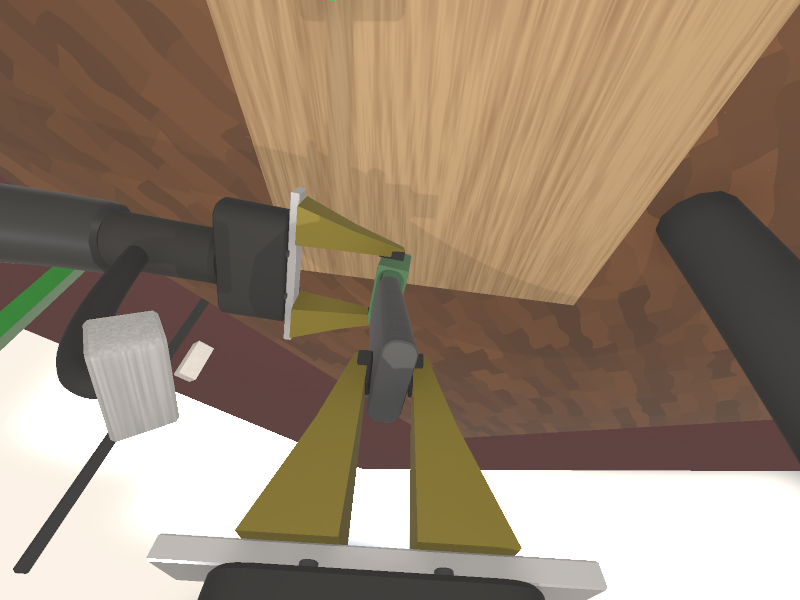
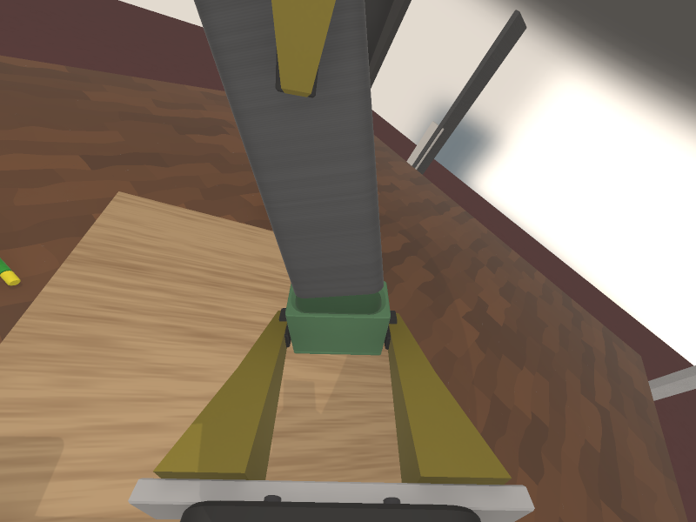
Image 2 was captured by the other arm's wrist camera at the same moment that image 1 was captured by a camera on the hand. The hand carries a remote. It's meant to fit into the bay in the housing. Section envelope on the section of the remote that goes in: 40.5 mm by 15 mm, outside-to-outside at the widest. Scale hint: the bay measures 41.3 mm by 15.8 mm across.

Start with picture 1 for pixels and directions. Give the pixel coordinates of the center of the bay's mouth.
[386, 298]
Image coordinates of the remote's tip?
[384, 303]
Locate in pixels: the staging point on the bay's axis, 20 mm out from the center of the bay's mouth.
[383, 311]
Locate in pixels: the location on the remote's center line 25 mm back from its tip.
[385, 317]
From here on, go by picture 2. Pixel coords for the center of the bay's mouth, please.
[338, 297]
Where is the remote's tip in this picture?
[338, 285]
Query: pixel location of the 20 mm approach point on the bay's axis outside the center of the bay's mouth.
[338, 267]
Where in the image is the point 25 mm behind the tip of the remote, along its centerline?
[329, 239]
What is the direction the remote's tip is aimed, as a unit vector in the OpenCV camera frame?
[0.14, 0.78, 0.61]
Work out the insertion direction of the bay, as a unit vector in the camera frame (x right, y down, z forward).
[-0.02, 0.70, 0.71]
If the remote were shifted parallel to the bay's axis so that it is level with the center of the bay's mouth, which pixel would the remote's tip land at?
[338, 297]
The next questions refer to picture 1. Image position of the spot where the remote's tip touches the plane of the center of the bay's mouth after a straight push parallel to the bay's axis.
[386, 298]
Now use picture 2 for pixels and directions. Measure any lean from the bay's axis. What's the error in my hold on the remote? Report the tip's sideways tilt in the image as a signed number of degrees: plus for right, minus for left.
9°
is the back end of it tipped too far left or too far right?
left
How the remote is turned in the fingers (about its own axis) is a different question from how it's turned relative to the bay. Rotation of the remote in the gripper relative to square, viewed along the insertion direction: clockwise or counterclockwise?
Clockwise
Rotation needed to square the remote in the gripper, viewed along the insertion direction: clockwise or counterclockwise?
Counterclockwise
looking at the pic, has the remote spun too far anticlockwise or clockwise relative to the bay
clockwise
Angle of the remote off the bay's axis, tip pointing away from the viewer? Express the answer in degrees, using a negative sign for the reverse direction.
-8
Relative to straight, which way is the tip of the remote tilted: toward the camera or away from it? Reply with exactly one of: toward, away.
toward
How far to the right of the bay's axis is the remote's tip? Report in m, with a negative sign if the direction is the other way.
0.000
